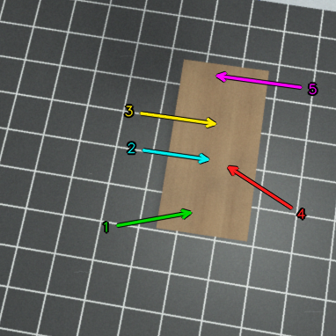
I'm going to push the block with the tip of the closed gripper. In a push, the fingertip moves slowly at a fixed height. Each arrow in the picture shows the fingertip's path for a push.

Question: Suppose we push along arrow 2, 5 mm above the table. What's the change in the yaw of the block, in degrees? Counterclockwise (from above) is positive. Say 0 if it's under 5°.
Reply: 0
